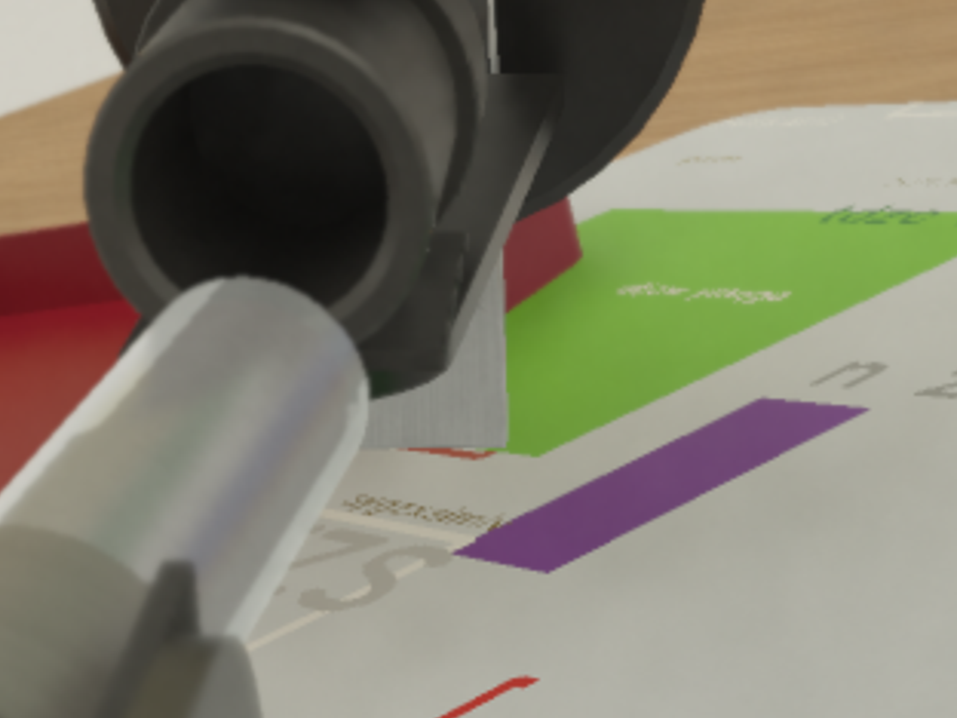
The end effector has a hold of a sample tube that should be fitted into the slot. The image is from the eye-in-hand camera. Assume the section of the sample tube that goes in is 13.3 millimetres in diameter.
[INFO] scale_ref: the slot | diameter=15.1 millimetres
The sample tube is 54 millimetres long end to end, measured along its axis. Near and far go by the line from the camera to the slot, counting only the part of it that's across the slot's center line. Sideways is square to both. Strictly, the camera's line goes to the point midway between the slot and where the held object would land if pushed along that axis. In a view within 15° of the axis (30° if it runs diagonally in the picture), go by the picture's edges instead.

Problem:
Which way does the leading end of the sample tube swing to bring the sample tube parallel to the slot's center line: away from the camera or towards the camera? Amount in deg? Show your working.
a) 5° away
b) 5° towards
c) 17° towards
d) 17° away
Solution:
If it were straight, the sample tube would be seen about 20° from end-on
It's seen about 25° from end-on
Its tail end leans 25 - 20 = 5° away from the camera, so its leading end points towards the camera
Answer: a
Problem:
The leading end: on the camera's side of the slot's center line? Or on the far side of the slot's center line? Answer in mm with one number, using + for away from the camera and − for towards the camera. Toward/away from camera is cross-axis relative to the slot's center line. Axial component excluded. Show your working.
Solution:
Leading end at (258, 386), slot at (257, 200)
Gap along the axis ≈ 5.8 mm
Pushed straight in, it lands at (271, 355)
Its miss has a component of 133.3 px away from the camera
Scale that way ≈ 16.43 px/mm
Offset = 133.3 / 16.43 = 8.1 mm
Answer: 8.1
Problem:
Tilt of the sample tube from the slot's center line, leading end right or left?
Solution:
right
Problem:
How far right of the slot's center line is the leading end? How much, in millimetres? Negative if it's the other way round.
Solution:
4.4
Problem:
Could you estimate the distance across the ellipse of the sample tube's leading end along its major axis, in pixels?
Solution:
213
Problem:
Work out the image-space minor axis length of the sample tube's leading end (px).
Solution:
188
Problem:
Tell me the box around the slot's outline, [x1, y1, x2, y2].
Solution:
[127, 68, 387, 326]
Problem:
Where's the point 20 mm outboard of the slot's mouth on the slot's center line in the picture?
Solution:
(207, 298)
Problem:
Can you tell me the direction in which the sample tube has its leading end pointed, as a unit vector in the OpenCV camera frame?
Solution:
[0.13, -0.50, 0.86]
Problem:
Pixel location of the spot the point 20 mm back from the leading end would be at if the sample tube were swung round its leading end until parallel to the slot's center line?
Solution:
(208, 511)
